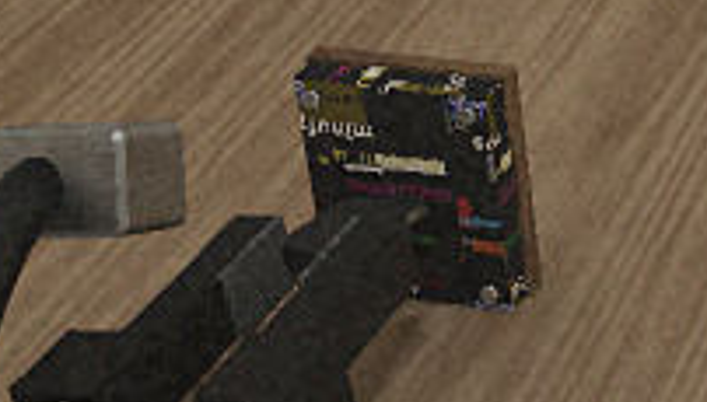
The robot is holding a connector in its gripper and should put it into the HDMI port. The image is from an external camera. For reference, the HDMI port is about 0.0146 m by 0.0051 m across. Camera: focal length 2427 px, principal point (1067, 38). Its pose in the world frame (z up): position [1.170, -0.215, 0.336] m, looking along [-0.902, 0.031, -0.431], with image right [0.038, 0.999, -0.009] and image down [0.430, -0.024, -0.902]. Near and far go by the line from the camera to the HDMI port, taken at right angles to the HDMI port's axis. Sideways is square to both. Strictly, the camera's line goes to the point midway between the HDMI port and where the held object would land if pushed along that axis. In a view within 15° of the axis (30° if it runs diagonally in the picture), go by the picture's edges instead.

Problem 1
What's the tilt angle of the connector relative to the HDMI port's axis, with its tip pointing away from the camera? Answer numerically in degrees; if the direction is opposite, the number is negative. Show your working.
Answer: Tip at (407, 200)
30 mm back along its center line: (324, 250)
If it were straight, that would be at (353, 256)
The difference has a component of 18.3 px further from the camera
At about 2.98 px/mm, that's 18.3 / 2.98 = 6.1 mm
Its tail end leans asin(6.1 / 30) = 12° that way, so its tip points nearer to the camera
Final answer: -12
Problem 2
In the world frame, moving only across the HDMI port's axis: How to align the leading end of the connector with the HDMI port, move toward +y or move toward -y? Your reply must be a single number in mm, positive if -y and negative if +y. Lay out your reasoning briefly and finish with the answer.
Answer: Move to the right ≈ -14.2 mm, along [0.19, 0.69, -0.70]
Move further from the camera ≈ 5.1 mm, along [-0.18, -0.68, -0.71]
y: -14.2 × 0.69 + 5.1 × -0.68 = -13.3 mm
Final answer: +13.3
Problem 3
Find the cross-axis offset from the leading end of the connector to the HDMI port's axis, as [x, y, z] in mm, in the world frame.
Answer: [-3.6, -13.2, 6.4]
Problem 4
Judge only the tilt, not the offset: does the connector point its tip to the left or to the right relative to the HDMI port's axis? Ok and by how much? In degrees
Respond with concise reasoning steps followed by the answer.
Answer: Tip at (407, 200)
30 mm back along its center line: (324, 250)
If it were straight, that would be at (353, 256)
The difference has a component of 24.3 px to the left
At about 3.94 px/mm, that's 24.3 / 3.94 = 6.2 mm
Its tail end leans asin(6.2 / 30) = 12° that way, so its tip points to the right
Final answer: Right, 12°
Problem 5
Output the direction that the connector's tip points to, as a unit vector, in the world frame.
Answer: [-0.85, 0.53, 0.00]
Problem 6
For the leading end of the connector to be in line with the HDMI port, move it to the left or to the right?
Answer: Left
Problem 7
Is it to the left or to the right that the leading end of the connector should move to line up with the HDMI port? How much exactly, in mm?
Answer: Left, 14.2 mm
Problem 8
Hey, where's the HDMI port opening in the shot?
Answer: (362, 169)
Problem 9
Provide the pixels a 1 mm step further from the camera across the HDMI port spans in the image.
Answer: 2.9
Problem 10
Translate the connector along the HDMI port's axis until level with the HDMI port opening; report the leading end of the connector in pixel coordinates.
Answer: (411, 195)
